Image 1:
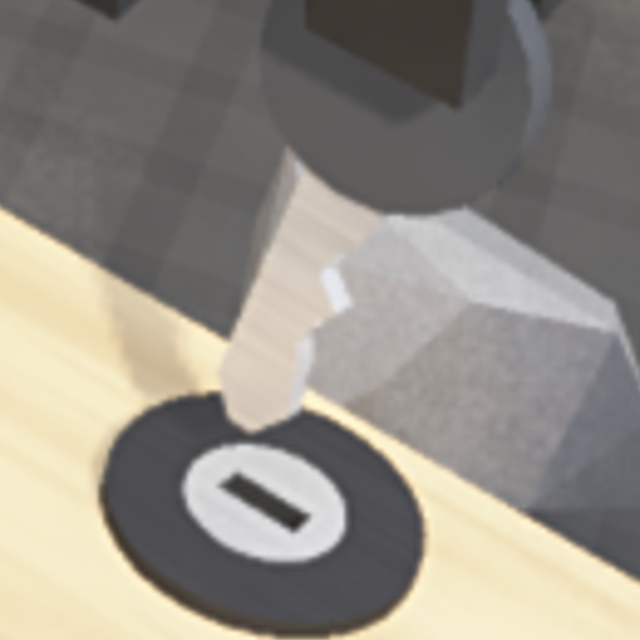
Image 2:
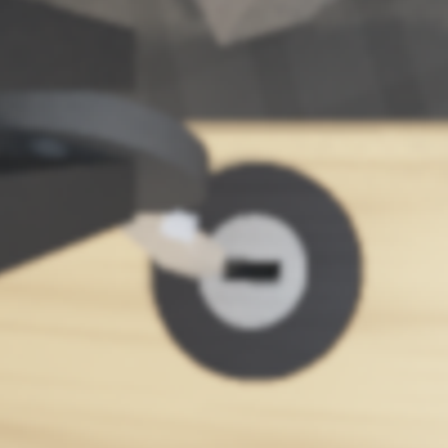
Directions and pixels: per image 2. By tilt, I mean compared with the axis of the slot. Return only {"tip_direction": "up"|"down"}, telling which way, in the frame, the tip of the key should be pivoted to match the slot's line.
{"tip_direction": "up"}
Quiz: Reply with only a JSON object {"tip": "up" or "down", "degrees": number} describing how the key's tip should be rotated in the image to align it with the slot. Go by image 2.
{"tip": "up", "degrees": 11}
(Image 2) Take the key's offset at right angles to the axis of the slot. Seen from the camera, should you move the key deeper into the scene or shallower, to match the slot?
Shallower
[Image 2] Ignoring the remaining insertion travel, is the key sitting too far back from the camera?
Yes.
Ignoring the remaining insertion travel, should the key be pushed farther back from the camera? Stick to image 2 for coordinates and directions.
No.
